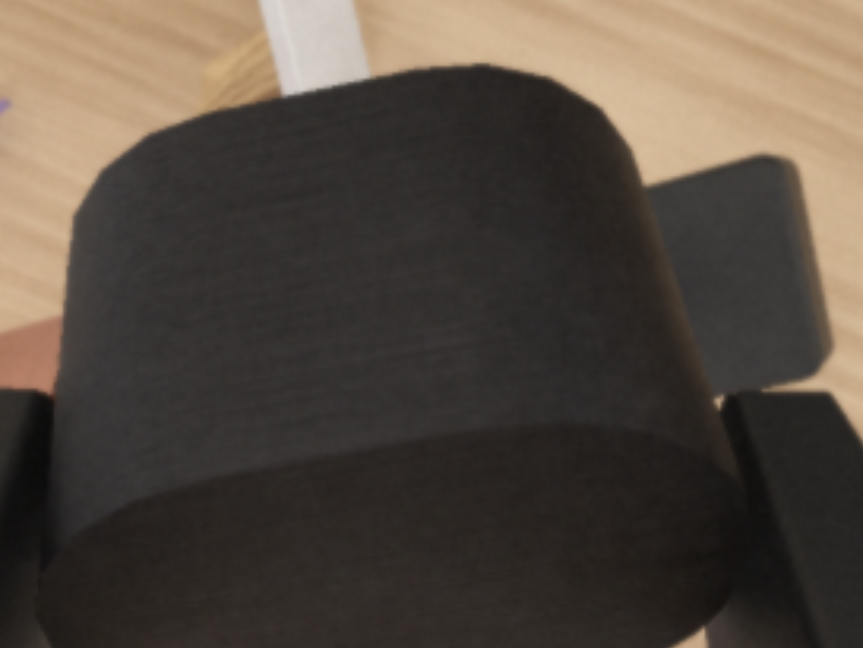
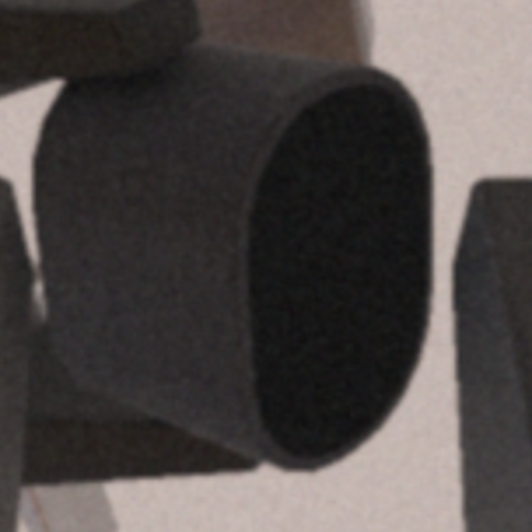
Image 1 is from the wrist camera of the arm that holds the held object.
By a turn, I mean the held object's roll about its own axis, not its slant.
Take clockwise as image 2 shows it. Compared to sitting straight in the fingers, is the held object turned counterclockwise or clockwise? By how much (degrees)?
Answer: clockwise, 10.0°
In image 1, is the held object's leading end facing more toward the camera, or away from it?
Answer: away
